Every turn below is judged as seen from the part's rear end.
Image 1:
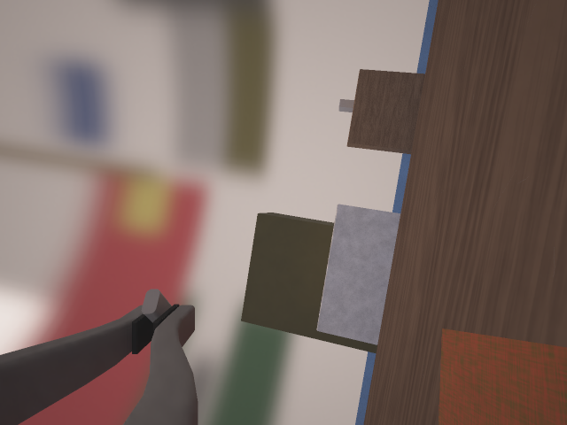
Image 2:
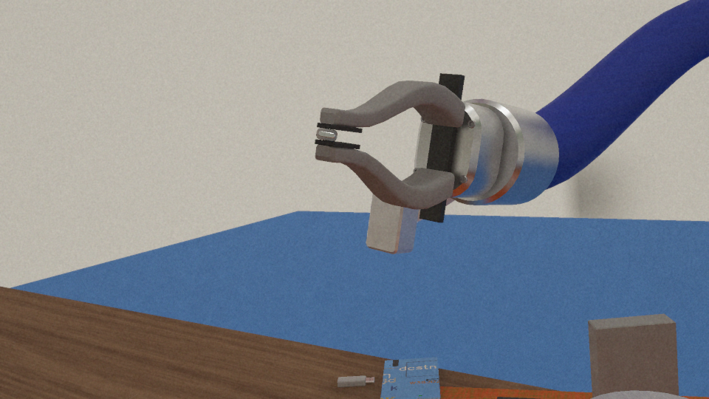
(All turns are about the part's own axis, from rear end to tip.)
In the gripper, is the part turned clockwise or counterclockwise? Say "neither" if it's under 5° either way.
neither
